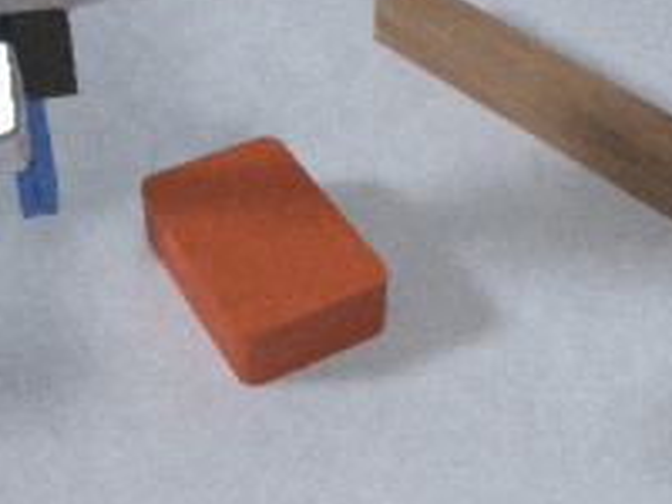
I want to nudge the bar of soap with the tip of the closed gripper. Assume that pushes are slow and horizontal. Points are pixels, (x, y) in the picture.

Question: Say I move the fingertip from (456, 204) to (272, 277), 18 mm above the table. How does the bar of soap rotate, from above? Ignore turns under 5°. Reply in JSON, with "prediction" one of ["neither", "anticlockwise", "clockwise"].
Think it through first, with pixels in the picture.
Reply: In the picture, it goes mostly left.
The center of mass is at (260, 253). Projected to the push's height, it's at (260, 238).
The push's line passes below the center of mass.
Pushing left, below the center of mass, turns it clockwise.
Answer: {"prediction": "clockwise"}
